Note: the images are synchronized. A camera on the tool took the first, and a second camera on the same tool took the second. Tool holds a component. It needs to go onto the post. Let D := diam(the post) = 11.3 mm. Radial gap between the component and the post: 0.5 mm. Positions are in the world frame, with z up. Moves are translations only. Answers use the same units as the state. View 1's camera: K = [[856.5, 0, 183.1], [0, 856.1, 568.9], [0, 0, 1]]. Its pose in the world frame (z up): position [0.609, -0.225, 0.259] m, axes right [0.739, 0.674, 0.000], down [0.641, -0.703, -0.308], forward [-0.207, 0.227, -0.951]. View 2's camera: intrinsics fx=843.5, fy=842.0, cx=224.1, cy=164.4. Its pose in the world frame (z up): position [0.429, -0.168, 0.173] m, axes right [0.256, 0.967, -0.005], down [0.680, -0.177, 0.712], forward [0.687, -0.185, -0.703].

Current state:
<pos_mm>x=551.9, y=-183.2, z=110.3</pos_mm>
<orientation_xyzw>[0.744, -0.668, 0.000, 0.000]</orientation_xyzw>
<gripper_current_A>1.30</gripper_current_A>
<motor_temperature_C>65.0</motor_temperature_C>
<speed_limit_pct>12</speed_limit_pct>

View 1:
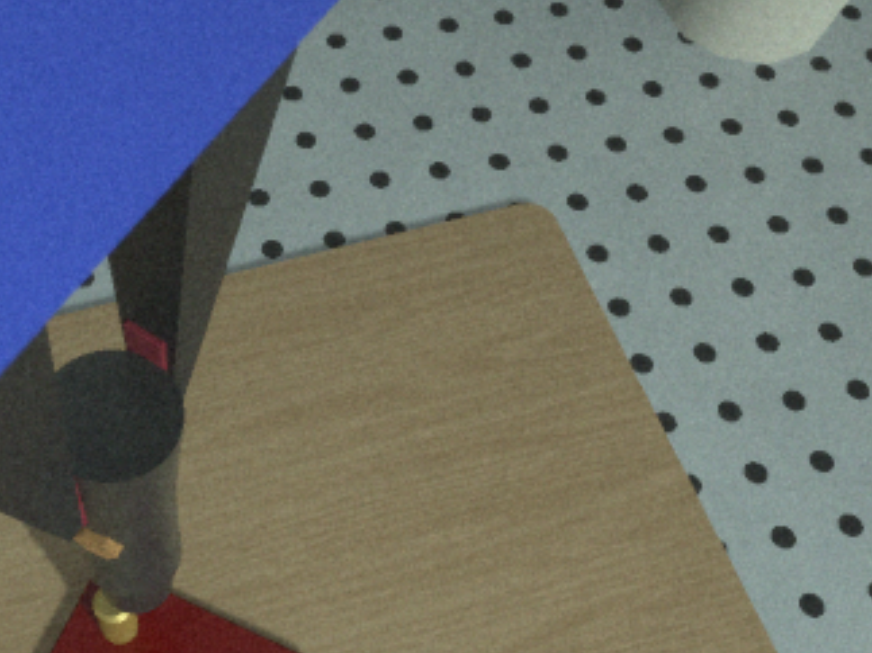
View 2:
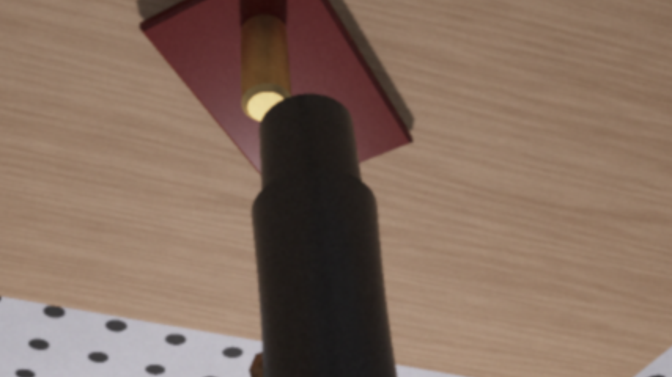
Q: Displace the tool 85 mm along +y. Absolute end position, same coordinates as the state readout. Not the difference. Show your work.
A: Now at x=551.9, y=-183.2, z=110.3
Move by x=0.0, y=85.0, z=0.0
x: 551.9 + 0.0 = 551.9
y: -183.2 + 85.0 = -98.2
z: 110.3 + 0.0 = 110.3
So: x=551.9, y=-98.2, z=110.3
